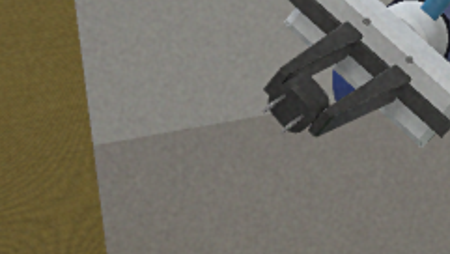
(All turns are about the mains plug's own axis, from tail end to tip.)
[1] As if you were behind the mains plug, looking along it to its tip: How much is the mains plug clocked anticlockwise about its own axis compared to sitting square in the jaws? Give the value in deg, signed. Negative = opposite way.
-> 8
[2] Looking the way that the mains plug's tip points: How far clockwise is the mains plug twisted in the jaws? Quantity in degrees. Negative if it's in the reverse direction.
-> -8
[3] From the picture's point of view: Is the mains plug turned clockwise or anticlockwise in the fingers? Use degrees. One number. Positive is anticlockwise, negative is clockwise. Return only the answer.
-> -8
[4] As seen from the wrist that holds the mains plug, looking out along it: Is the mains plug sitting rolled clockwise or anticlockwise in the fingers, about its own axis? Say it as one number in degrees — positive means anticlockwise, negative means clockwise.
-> 8
